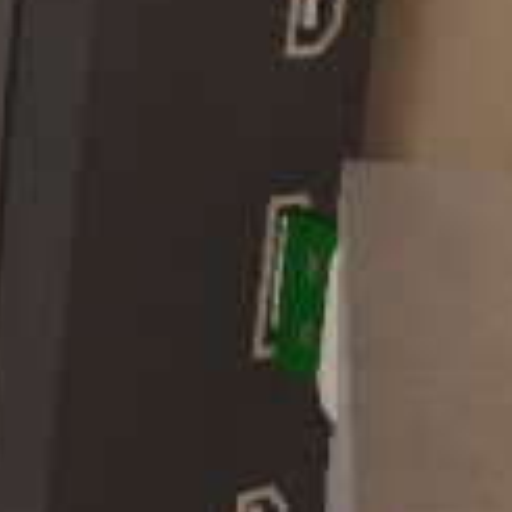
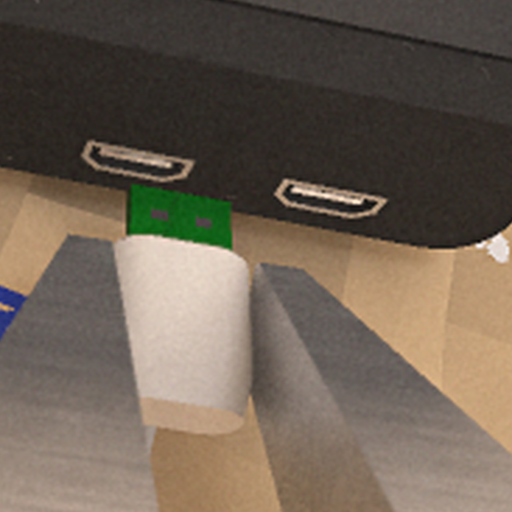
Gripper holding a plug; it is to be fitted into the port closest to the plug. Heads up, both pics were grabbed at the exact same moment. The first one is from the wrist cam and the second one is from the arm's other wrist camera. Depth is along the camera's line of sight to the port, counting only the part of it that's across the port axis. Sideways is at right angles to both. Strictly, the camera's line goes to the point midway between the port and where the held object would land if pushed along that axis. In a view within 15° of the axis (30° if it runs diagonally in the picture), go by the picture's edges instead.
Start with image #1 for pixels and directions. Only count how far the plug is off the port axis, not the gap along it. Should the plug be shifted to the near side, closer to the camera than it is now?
No
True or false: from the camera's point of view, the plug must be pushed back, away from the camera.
True
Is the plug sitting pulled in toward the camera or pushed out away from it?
Pulled in toward the camera, 8.9 mm.
